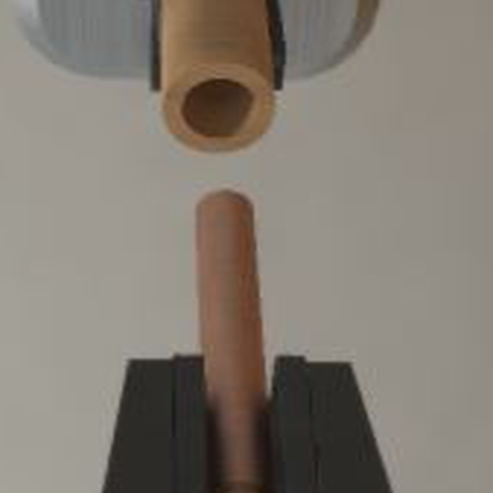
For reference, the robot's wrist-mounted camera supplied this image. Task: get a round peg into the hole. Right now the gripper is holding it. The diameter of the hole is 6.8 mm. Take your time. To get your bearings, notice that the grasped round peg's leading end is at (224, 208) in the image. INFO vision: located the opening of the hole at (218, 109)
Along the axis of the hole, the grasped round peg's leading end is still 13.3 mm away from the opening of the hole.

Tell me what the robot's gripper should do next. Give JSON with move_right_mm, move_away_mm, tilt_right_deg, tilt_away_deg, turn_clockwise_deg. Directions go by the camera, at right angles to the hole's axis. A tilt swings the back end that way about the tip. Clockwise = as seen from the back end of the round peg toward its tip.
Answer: {"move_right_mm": 0.0, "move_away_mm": 0.0, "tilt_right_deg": 0, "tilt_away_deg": 0, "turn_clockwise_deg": 0}
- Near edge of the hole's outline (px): (217, 78)
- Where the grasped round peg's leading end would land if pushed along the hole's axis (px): (218, 109)
